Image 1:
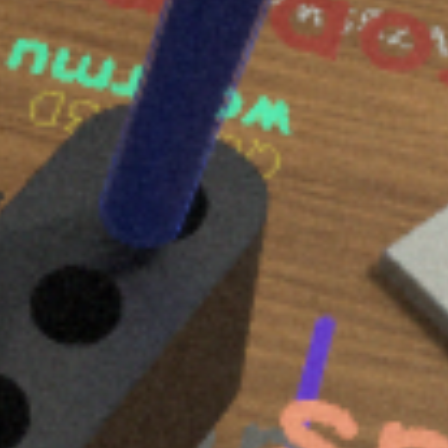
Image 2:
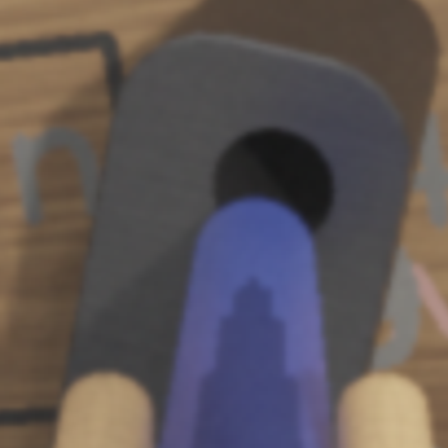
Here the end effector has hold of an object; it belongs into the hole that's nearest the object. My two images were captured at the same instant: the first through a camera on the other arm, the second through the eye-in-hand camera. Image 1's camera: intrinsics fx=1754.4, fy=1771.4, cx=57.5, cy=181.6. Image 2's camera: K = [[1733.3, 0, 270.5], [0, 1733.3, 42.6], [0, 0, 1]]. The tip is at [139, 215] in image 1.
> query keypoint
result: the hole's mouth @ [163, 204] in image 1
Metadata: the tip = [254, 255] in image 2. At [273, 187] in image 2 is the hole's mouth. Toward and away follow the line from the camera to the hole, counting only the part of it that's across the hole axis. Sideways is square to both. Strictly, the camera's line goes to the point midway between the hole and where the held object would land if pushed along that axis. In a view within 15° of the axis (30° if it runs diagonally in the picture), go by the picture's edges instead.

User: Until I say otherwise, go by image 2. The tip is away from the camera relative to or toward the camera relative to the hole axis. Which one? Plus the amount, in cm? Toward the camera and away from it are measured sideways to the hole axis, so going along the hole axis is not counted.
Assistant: Away, 0.7 cm

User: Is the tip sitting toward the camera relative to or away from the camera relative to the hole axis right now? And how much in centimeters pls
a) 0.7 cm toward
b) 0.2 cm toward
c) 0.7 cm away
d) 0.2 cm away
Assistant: c

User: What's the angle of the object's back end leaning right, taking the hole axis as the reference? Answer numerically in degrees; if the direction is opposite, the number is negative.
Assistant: +6

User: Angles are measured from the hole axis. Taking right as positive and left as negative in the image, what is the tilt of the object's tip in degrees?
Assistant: -6°

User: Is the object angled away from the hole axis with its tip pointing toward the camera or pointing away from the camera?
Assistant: Away

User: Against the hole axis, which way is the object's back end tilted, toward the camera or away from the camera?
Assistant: Toward
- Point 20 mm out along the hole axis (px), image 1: [168, 131]
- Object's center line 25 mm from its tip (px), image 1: [173, 121]
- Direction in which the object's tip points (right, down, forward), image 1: [-0.17, 0.58, 0.80]
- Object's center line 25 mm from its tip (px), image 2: [252, 312]
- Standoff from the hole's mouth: 0.5 cm
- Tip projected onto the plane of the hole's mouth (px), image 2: [261, 242]
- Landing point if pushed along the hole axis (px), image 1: [138, 232]
